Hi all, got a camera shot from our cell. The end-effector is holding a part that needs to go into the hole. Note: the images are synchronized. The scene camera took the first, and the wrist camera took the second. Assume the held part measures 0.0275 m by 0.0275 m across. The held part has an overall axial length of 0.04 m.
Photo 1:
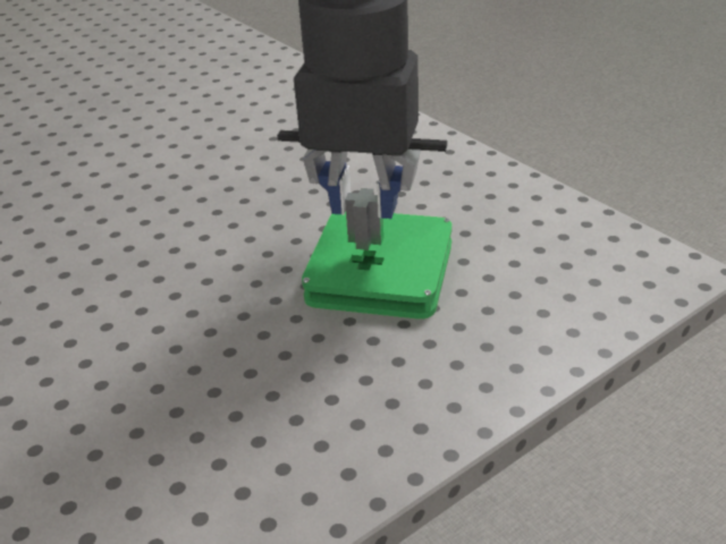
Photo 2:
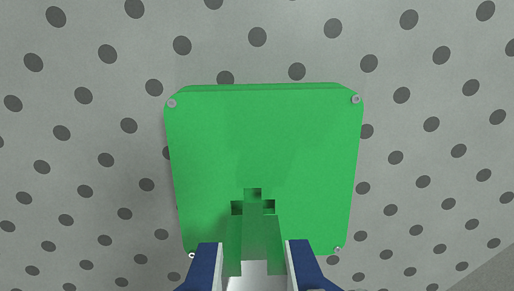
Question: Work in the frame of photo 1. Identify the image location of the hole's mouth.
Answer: x=366, y=259

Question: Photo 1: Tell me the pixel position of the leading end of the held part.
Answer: x=365, y=240

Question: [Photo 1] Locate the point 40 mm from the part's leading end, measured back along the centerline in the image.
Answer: x=363, y=197

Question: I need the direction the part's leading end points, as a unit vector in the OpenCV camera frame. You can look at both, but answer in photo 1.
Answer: [0.05, 0.80, 0.60]

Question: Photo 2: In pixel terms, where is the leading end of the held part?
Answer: x=253, y=223

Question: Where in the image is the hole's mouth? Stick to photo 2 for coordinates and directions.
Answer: x=252, y=207

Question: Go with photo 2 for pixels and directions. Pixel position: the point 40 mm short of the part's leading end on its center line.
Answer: x=254, y=284

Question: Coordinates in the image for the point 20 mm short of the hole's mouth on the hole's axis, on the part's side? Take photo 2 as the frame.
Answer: x=253, y=228

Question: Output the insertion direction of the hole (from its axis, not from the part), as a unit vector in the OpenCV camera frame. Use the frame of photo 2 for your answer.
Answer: [-0.03, -0.37, 0.93]

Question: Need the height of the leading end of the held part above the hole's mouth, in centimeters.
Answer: 1.84 cm

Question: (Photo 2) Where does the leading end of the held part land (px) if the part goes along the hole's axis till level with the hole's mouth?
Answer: x=252, y=204

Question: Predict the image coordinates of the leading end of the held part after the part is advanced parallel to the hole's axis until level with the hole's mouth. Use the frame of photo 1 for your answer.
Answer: x=367, y=258

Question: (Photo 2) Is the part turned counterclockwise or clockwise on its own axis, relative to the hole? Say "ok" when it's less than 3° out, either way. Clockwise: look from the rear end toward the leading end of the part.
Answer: ok

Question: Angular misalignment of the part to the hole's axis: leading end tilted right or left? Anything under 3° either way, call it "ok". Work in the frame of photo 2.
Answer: ok

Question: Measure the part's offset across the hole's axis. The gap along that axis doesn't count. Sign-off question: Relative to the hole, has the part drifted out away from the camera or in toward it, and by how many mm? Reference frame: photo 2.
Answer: In toward the camera, 2.0 mm

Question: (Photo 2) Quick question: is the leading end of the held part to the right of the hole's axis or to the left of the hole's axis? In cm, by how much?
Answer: Left, 0.02 cm
